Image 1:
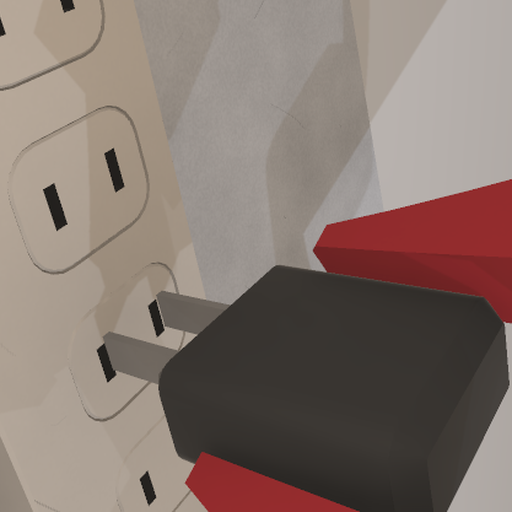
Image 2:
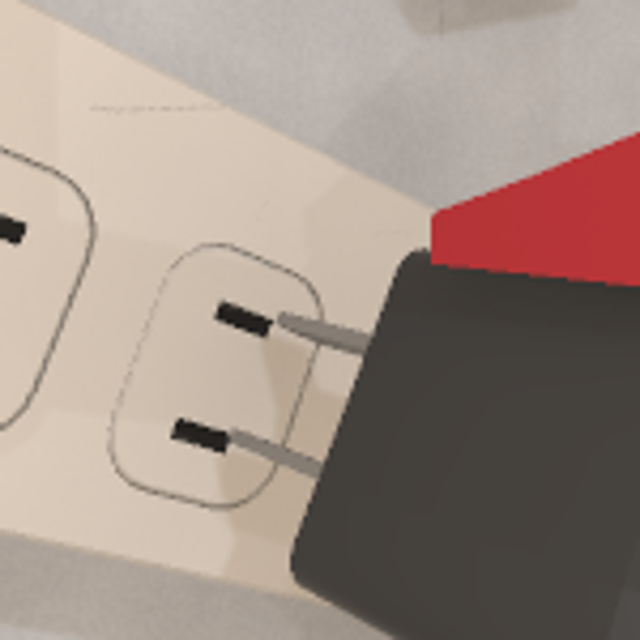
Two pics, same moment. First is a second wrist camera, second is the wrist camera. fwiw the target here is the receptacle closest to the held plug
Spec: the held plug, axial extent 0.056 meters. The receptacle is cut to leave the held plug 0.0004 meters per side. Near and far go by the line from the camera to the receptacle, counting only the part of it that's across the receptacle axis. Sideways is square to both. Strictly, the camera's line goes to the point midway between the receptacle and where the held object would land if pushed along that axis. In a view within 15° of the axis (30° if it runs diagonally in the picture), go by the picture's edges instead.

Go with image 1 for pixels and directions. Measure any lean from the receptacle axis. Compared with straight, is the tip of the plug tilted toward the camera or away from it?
The tip is tilted 2° away from the camera.
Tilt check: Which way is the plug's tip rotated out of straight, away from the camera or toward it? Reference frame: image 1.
The tip is rotated 2° away from the camera.
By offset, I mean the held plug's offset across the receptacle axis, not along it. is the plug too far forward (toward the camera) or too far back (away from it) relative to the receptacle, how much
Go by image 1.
too far forward, 4 mm
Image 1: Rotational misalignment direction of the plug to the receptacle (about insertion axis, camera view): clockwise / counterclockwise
clockwise
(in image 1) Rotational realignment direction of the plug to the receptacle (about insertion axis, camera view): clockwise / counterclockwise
counterclockwise
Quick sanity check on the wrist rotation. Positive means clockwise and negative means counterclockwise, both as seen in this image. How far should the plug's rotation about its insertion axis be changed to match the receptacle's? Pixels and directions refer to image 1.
-3°
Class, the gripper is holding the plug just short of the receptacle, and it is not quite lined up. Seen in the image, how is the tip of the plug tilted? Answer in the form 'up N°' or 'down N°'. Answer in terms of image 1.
down 2°
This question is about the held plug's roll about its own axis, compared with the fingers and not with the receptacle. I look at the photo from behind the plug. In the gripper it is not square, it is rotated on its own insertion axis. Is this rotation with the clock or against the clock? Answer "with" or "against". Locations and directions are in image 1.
with
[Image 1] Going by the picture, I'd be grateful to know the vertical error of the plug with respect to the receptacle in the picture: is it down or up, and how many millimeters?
Up, 2 mm
